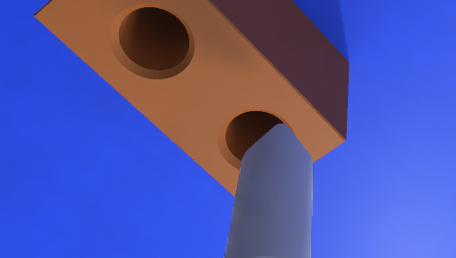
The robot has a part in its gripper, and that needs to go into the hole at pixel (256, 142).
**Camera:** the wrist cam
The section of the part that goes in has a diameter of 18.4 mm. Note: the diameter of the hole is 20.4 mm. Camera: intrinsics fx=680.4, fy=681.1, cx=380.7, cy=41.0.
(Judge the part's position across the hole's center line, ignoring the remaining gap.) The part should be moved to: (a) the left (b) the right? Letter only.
a
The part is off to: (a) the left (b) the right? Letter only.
b
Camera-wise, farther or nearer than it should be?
Nearer
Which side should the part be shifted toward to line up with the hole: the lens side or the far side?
the far side
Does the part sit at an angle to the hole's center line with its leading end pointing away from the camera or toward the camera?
toward
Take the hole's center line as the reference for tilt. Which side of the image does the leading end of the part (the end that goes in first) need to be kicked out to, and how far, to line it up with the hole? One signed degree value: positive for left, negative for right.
-3°
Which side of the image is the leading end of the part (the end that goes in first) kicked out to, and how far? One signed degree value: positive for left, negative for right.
3°
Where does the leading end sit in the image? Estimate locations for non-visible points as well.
(281, 130)
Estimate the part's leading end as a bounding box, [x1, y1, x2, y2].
[272, 123, 289, 137]
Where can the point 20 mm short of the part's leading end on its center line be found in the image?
(276, 175)
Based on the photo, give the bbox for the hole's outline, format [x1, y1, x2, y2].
[224, 114, 289, 169]
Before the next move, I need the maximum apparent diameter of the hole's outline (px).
66 px
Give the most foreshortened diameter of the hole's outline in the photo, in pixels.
54 px
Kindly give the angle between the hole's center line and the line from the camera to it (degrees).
34 degrees
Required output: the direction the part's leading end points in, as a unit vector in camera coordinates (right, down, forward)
[-0.07, -0.46, 0.89]
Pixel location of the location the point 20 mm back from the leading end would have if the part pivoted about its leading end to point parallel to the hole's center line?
(272, 173)
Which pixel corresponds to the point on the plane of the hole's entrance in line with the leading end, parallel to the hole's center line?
(287, 97)
